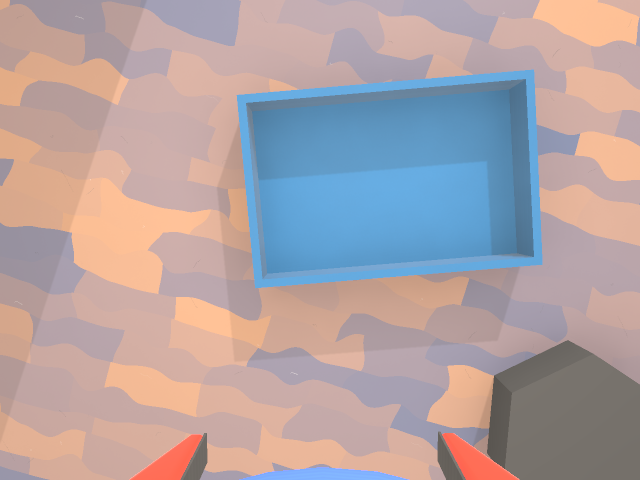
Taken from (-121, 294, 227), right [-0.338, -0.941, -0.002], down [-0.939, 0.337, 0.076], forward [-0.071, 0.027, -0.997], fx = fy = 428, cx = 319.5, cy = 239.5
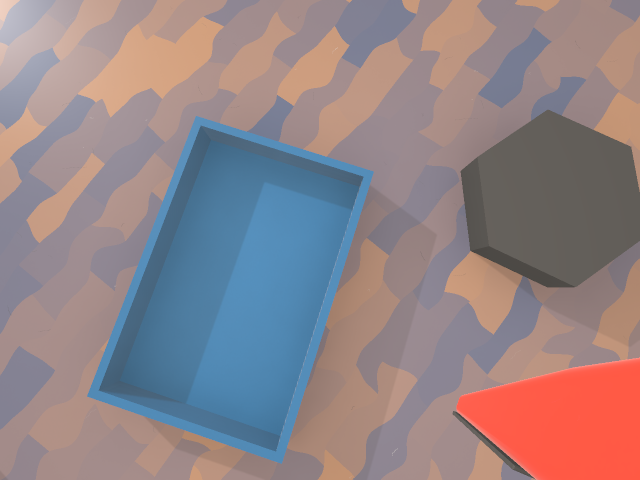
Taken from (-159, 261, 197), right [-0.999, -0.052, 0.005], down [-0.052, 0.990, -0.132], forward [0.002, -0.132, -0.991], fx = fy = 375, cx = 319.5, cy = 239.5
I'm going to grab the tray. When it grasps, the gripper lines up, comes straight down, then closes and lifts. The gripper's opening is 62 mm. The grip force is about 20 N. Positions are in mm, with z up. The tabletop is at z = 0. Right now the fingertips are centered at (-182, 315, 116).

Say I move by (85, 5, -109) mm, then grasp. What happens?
It's held firmly, and lifts cleanly.

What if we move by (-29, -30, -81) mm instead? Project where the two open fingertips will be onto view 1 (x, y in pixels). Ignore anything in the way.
(336, 386) and (470, 385)

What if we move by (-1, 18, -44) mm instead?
(193, 399) and (359, 398)

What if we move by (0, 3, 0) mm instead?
(195, 451) and (425, 450)
